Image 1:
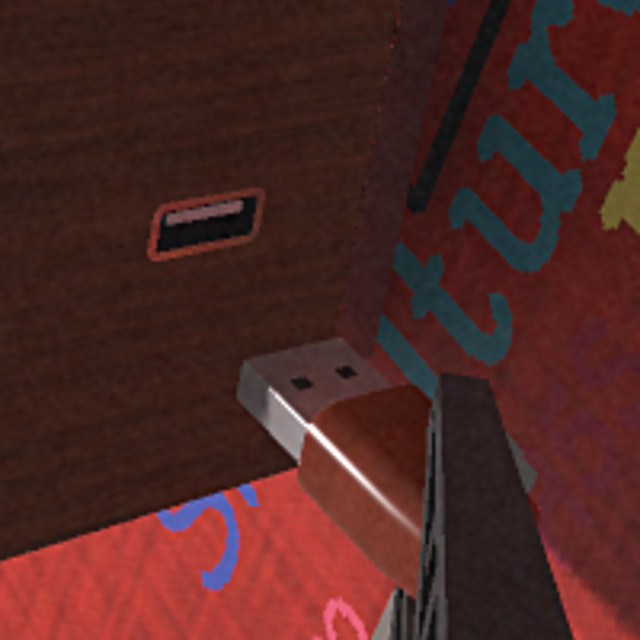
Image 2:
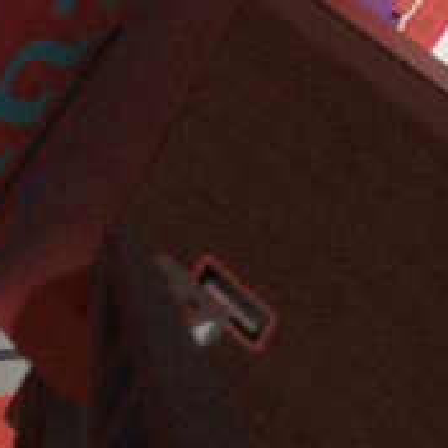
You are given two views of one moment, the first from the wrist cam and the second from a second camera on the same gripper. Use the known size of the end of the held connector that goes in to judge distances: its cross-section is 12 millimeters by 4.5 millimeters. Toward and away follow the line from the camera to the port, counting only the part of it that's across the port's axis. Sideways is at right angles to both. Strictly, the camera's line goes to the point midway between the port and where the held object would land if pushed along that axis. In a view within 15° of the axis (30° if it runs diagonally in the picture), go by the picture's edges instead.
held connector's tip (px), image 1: (288, 365)
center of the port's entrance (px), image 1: (207, 223)
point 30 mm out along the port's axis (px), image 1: (378, 368)
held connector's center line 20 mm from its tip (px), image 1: (407, 482)
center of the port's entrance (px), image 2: (230, 302)
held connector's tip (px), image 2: (191, 296)
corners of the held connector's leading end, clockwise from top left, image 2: (166, 252), (234, 313), (217, 340), (150, 279)
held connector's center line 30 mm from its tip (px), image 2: (63, 342)
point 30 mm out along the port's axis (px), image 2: (114, 345)
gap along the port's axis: 19 mm
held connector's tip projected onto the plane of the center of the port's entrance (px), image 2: (257, 273)
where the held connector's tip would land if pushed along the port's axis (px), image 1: (189, 276)

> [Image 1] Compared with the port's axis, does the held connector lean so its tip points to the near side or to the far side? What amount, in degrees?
0°

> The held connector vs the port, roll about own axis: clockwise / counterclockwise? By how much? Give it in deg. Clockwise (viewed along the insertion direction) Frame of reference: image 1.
0°

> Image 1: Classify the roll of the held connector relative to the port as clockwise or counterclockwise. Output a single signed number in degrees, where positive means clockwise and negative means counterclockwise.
0

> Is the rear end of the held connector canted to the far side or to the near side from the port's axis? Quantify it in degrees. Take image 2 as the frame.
near side, 2°

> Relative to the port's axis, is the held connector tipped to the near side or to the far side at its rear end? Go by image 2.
near side
